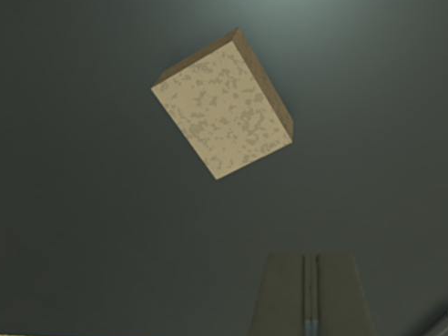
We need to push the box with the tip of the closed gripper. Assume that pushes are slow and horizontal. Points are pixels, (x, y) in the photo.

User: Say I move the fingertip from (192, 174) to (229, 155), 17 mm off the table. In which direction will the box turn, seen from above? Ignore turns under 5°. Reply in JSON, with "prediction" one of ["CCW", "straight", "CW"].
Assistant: {"prediction": "CCW"}
